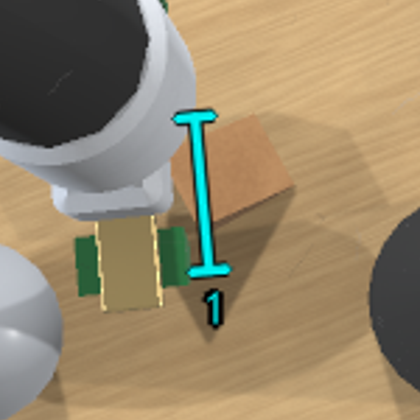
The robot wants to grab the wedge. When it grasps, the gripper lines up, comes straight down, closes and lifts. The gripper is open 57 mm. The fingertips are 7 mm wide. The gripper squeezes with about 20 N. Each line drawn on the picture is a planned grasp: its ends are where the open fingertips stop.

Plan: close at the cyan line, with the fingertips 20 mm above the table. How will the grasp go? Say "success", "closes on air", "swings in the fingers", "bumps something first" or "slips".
success
